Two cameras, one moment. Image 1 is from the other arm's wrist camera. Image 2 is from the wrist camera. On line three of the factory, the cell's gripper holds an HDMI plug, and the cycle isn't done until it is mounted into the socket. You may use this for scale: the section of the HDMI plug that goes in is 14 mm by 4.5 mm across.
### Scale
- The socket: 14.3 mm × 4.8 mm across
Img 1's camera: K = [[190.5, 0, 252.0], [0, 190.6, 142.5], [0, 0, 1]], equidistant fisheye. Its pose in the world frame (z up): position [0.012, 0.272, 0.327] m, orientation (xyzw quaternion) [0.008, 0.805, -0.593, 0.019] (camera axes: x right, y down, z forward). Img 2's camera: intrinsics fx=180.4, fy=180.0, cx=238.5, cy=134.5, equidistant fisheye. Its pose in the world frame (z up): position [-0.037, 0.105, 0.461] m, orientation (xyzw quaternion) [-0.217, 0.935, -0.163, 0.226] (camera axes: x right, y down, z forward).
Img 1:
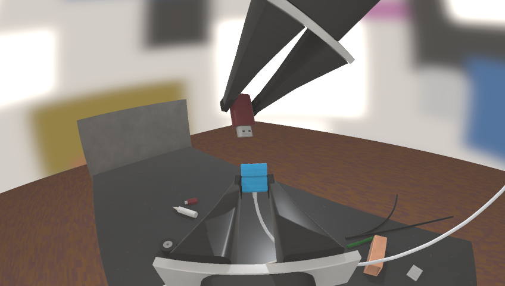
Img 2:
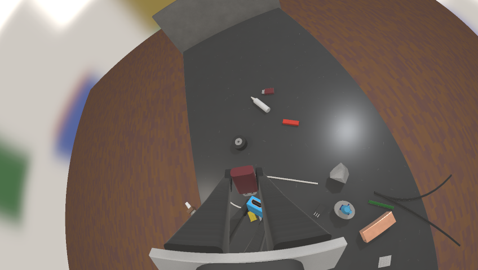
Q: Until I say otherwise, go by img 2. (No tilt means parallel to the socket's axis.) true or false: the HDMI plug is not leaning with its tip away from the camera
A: true
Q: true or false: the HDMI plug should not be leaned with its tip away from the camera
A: false
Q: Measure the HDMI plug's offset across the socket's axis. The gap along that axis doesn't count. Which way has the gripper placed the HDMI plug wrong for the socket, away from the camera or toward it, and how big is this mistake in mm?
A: Away from the camera, 2.7 mm.
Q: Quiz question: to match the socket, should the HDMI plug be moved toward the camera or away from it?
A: Toward it
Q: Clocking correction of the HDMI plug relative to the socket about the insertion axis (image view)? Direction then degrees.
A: CW 37 deg
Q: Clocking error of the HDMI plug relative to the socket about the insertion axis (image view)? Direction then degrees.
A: CCW 37 deg
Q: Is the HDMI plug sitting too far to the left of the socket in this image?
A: Yes
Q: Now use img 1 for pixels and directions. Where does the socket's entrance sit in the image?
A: (253, 163)
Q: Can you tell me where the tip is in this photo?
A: (246, 136)
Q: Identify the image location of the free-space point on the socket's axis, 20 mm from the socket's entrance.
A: (253, 140)
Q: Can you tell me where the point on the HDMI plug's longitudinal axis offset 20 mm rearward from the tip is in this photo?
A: (242, 114)
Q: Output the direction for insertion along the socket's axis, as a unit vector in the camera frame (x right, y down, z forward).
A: [0.03, 1.00, -0.08]
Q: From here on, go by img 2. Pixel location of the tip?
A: (249, 193)
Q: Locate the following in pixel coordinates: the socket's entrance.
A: (257, 203)
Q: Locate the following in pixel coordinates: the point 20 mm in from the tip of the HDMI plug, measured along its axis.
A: (245, 182)
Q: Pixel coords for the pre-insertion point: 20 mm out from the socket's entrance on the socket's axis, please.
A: (256, 196)
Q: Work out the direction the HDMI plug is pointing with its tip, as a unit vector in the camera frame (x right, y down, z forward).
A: [0.23, 0.76, 0.60]
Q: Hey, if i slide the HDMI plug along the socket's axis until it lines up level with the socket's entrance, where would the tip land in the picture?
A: (251, 202)
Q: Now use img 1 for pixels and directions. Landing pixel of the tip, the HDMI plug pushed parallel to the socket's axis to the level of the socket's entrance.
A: (246, 163)
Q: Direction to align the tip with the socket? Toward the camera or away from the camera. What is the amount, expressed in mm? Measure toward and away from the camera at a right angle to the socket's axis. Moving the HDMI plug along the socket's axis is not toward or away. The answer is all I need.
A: 1.6 mm away
